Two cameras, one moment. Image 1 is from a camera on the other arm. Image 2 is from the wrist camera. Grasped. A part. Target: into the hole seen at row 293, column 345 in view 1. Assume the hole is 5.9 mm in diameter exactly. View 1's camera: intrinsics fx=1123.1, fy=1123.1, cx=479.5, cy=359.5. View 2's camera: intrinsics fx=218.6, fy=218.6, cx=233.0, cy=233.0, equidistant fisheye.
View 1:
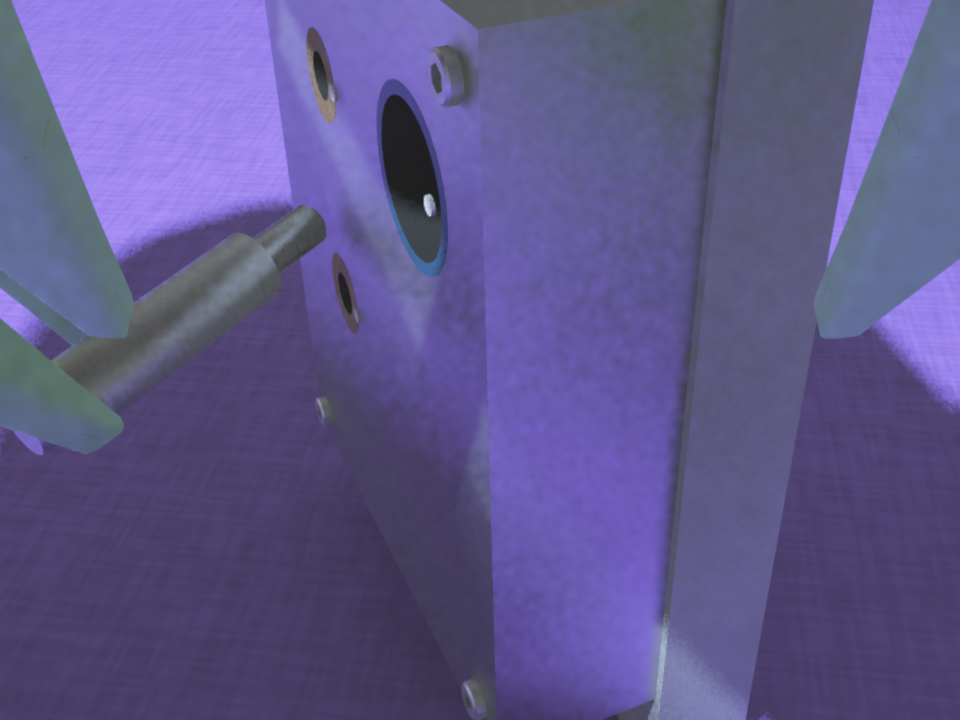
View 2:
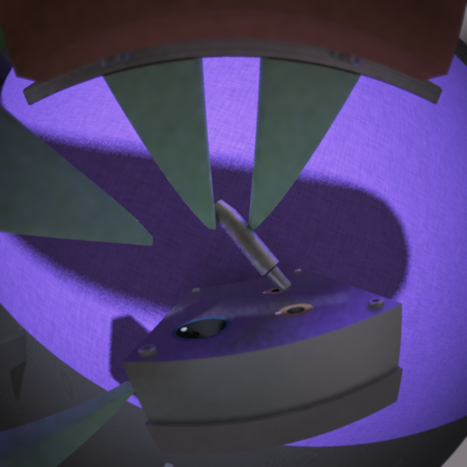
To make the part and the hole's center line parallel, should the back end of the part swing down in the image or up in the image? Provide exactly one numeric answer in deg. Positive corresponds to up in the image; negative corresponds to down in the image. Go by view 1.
+21

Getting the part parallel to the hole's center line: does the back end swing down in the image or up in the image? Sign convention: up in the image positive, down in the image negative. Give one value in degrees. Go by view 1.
+21

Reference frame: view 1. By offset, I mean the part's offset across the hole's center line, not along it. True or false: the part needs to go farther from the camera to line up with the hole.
True

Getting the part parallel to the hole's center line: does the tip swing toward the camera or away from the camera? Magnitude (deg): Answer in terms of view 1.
22° toward

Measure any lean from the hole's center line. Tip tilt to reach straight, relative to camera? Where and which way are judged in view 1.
22° toward the camera.
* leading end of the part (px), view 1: [315, 220]
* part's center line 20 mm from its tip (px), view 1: [200, 304]
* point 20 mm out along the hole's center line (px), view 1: [196, 329]
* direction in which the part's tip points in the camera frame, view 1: [0.60, -0.57, 0.56]
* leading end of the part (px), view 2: [287, 288]
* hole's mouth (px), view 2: [277, 290]
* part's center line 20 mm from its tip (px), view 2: [256, 251]
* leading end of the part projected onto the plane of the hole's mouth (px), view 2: [288, 294]
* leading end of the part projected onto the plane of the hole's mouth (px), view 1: [332, 216]

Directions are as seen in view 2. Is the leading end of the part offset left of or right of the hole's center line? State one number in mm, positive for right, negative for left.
+4.3

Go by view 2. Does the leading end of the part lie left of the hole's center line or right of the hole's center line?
right
